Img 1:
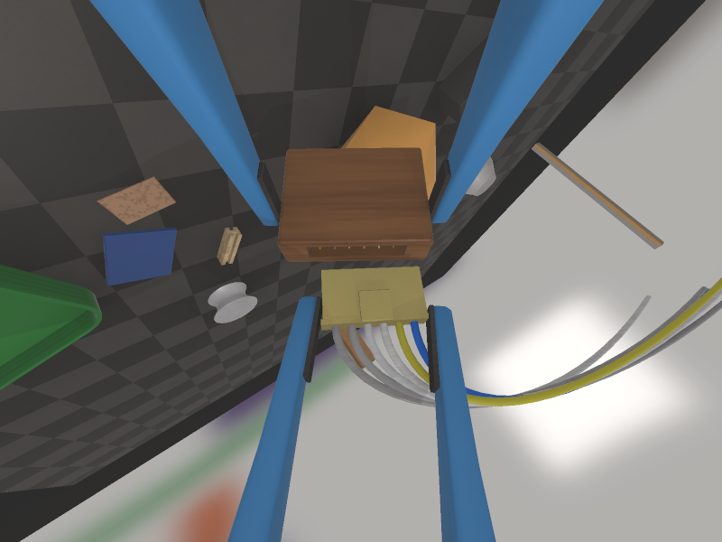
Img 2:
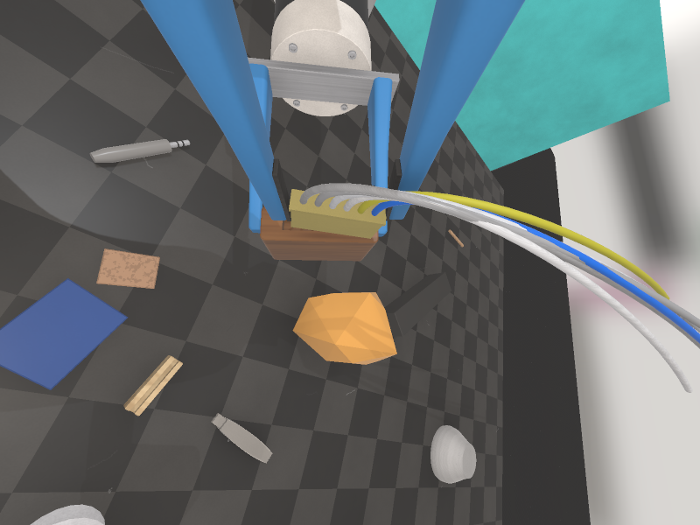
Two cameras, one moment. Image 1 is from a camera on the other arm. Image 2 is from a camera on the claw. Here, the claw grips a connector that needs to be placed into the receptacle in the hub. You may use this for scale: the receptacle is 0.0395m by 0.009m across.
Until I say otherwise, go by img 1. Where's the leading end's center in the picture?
(369, 271)

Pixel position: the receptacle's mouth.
(356, 251)

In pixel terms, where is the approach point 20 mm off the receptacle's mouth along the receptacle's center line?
(357, 299)

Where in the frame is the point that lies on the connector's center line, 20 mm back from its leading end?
(374, 320)

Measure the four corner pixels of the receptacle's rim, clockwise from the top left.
(306, 247), (407, 245), (403, 255), (309, 257)

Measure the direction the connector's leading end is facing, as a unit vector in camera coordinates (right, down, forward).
[-0.09, -0.92, 0.39]

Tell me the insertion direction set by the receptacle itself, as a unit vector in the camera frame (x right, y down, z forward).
[-0.02, -0.93, 0.38]

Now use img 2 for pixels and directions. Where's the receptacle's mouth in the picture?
(321, 222)

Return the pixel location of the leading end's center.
(332, 225)

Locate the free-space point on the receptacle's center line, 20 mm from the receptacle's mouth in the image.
(323, 207)

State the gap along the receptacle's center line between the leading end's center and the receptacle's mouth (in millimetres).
7.6 mm

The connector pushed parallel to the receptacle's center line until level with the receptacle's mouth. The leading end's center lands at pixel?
(331, 229)

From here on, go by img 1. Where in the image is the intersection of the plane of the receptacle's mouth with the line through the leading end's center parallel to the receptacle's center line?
(369, 254)

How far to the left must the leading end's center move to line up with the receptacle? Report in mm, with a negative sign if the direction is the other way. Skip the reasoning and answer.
5.0

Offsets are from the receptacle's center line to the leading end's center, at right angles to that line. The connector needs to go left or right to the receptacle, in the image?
Left

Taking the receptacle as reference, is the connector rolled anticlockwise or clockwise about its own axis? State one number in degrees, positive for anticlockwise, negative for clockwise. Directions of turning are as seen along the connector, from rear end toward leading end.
-6

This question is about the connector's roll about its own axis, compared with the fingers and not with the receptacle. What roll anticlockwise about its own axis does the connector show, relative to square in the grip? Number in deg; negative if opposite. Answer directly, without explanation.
-6

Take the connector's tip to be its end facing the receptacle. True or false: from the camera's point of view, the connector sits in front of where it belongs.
False

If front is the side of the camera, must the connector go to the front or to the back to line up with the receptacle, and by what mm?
To the front, 3.7 mm.

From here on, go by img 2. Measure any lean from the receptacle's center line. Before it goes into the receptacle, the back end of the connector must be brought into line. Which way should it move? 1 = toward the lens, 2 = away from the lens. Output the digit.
1
